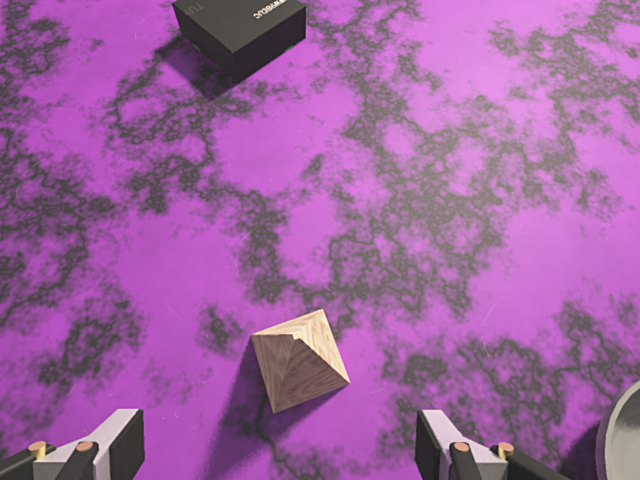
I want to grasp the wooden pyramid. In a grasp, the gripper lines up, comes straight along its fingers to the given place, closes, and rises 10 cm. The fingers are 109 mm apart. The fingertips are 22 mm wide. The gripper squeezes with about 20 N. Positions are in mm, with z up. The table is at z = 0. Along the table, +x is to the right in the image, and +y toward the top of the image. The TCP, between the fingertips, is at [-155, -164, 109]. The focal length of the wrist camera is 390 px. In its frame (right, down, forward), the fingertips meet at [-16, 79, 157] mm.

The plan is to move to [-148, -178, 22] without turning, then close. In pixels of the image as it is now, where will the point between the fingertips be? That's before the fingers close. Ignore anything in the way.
[300, 452]

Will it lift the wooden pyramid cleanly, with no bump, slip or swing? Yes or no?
No

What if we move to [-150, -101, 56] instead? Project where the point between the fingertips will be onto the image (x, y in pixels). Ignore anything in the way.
[299, 309]

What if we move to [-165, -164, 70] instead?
[264, 429]

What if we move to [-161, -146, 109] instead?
[268, 386]
